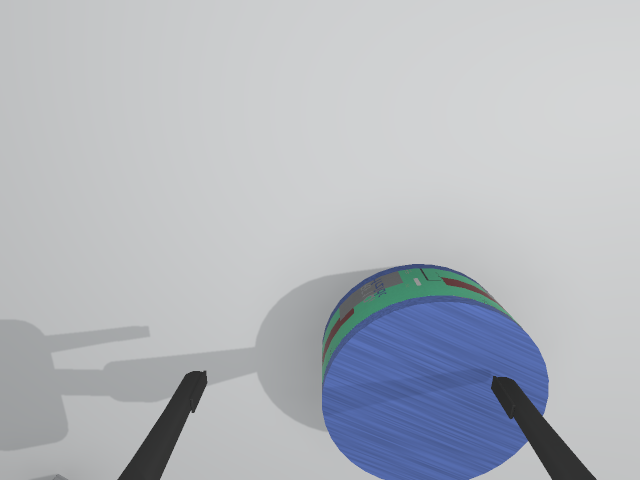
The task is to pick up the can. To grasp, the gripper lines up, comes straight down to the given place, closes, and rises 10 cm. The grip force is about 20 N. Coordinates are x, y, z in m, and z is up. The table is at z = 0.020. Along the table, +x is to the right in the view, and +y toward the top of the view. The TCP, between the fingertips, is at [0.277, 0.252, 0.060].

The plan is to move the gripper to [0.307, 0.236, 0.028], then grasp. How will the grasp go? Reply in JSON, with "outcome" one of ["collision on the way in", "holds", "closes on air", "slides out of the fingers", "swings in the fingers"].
{"outcome": "holds"}

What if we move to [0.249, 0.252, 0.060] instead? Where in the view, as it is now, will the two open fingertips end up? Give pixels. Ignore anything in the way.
[128, 376] and [411, 381]

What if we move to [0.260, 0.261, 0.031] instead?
[184, 313] and [423, 317]
